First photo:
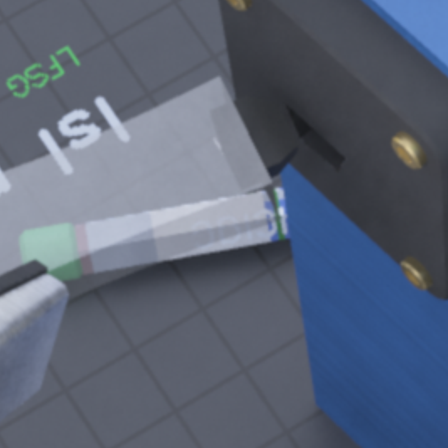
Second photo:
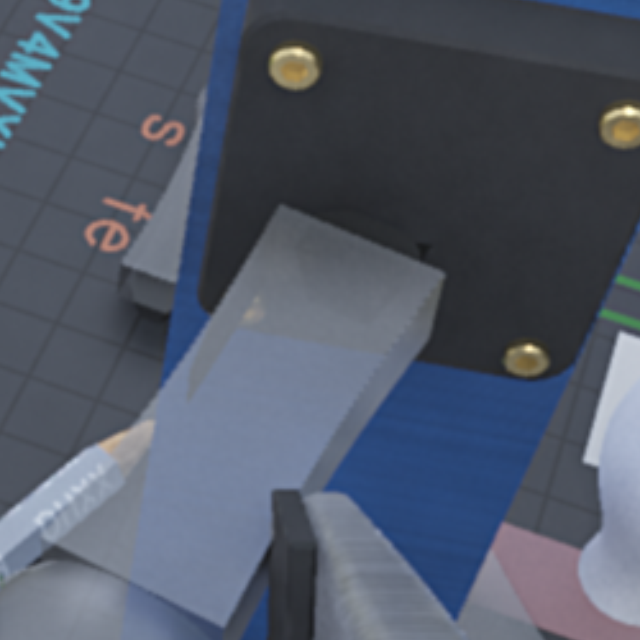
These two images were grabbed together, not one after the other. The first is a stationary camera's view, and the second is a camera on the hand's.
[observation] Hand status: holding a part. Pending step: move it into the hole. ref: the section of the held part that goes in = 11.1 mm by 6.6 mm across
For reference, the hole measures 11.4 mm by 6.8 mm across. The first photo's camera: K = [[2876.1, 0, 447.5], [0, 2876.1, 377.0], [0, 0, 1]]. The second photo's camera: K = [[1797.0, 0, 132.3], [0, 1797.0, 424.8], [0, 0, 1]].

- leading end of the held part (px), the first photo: (289, 132)
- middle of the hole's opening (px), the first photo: (317, 143)
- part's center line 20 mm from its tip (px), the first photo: (146, 191)
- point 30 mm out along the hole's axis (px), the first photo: (148, 289)
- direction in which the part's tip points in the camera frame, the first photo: [0.91, -0.39, 0.14]
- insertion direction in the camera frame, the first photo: [0.71, -0.65, 0.26]
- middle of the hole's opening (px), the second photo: (372, 258)
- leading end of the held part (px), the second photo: (378, 236)
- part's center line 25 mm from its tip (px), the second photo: (265, 406)
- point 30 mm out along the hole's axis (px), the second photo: (344, 491)
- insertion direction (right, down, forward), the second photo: [0.17, -0.80, 0.58]
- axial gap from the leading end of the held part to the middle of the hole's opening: 4 mm
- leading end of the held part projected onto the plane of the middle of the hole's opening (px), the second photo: (381, 208)
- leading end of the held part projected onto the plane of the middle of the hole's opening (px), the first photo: (310, 113)
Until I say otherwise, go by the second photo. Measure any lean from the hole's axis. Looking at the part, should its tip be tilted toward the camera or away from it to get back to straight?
toward
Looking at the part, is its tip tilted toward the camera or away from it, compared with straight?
away
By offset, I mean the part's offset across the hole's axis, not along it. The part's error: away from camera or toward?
Toward the camera.
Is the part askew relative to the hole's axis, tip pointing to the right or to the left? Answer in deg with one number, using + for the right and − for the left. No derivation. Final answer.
+20
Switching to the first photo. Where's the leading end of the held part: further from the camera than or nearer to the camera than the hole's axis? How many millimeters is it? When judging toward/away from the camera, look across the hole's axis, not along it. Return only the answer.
7 mm nearer
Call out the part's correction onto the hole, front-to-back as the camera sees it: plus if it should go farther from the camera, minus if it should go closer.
+7 mm
